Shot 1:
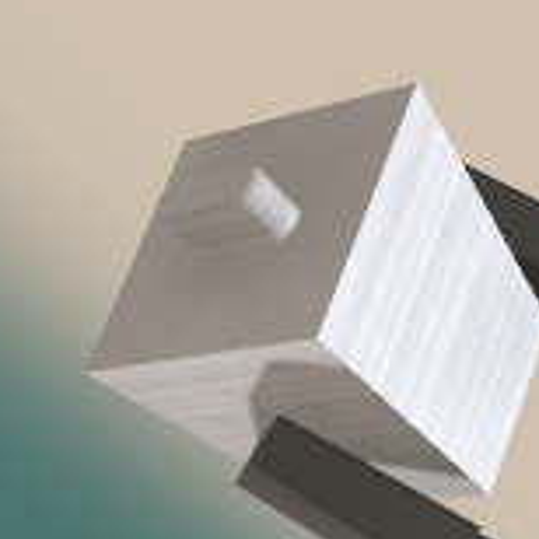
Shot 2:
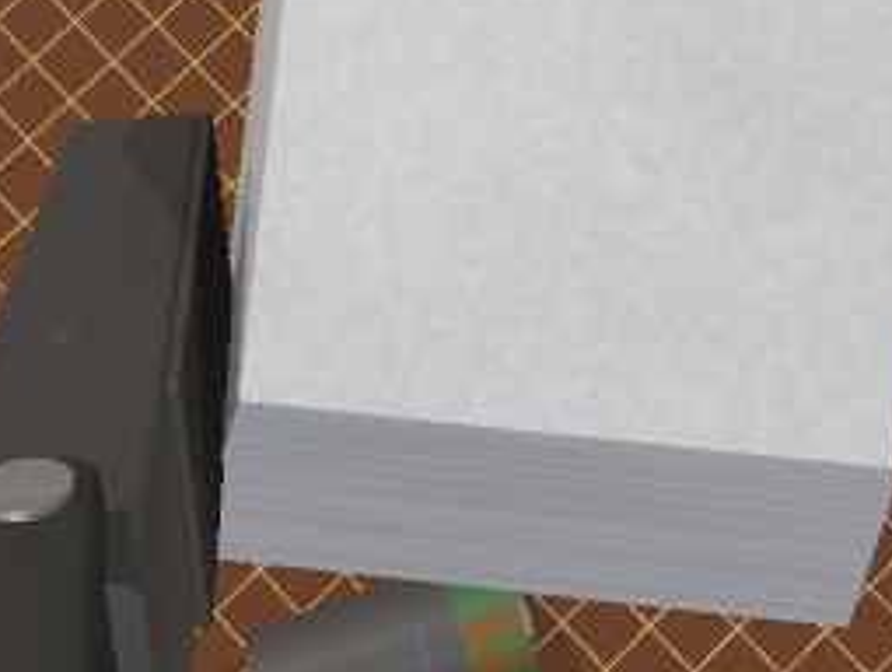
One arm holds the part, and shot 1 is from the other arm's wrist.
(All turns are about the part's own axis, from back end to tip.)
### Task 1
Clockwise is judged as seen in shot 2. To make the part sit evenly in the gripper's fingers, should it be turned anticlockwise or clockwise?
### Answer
anticlockwise
